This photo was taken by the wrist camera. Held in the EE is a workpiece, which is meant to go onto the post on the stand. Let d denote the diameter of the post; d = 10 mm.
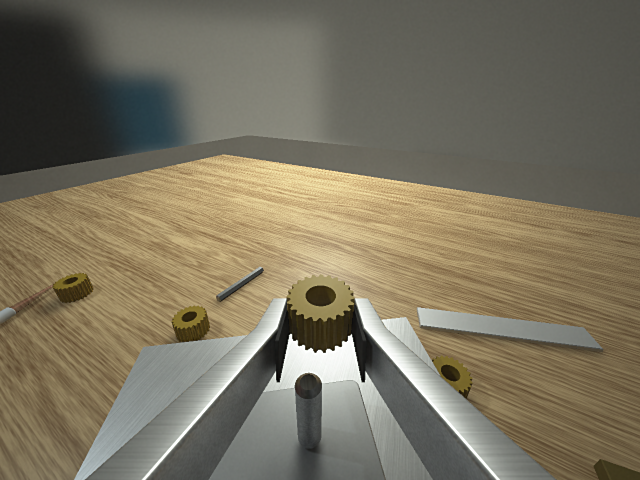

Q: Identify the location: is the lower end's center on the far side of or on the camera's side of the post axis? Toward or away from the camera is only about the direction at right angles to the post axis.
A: Far side
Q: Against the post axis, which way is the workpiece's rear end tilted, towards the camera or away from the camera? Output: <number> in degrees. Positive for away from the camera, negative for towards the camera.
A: -1.2
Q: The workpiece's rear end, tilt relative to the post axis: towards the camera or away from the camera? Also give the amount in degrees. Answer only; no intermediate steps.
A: Towards, 1.2 deg
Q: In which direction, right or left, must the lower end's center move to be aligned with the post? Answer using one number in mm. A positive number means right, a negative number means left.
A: -5.0
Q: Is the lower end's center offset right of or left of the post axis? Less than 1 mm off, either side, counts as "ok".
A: Right
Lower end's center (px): (320, 325)
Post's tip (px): (308, 381)
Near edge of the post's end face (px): (308, 390)
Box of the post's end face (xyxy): [299, 374, 316, 390]
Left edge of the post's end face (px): (299, 382)
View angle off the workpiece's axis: 42.2 deg
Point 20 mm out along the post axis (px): (307, 343)
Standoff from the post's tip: 3.0 mm
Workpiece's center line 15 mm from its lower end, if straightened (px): (320, 299)
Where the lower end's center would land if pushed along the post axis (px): (320, 330)
